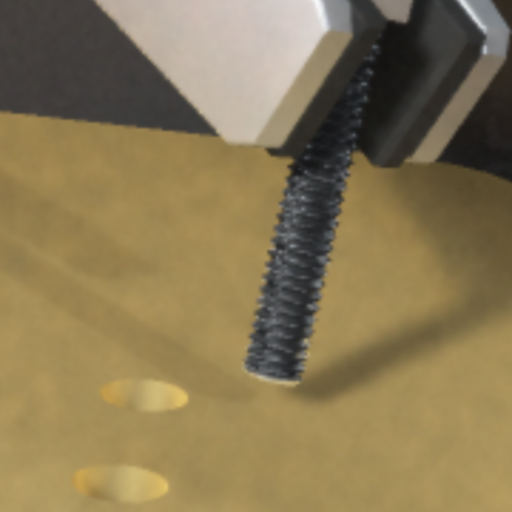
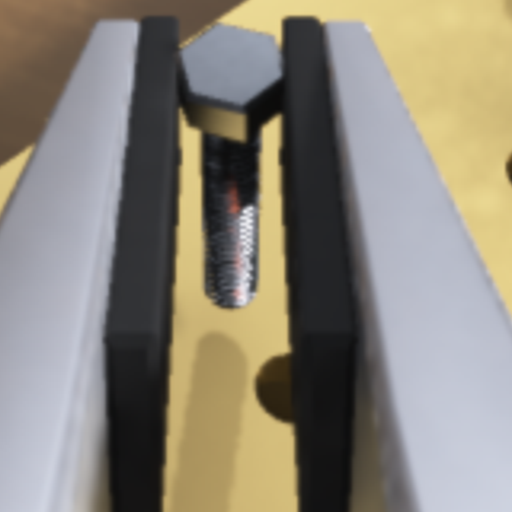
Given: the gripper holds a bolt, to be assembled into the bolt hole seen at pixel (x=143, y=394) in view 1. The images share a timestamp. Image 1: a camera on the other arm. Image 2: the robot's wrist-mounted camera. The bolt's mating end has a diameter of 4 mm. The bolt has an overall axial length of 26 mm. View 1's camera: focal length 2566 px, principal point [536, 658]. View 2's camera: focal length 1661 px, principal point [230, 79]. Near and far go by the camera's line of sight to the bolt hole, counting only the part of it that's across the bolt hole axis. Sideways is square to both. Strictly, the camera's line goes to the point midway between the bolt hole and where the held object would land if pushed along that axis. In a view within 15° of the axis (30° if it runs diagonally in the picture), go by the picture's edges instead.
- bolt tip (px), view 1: [271, 375]
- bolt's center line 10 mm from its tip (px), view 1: [307, 221]
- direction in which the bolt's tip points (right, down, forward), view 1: [-0.25, 0.92, 0.31]
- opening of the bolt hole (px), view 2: [292, 388]
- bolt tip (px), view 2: [230, 287]
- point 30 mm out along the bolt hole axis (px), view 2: [403, 157]
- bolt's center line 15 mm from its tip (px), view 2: [230, 170]
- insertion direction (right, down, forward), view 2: [-0.18, 0.59, 0.79]
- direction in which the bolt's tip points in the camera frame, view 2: [0.00, 0.60, 0.80]
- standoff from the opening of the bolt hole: 2.6 mm
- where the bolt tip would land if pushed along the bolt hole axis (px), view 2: [224, 304]
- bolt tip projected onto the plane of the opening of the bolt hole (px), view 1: [268, 413]
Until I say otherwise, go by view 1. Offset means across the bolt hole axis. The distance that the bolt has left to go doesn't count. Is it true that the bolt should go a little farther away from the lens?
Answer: Yes
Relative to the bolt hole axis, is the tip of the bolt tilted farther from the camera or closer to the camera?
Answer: closer
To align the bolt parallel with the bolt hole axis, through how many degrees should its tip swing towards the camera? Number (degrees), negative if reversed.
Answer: -7
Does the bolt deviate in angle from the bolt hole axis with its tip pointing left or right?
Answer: left
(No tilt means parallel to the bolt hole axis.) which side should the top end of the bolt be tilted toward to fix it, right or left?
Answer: left
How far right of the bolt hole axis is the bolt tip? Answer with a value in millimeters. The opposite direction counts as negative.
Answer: 7.9
